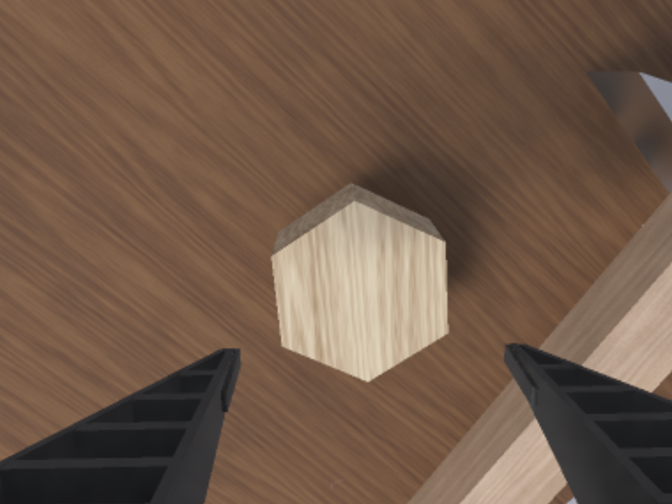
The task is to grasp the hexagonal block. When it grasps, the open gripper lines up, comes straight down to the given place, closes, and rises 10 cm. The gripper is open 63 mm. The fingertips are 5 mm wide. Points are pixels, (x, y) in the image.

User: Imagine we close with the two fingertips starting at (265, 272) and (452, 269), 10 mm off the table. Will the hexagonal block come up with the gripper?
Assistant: Yes.
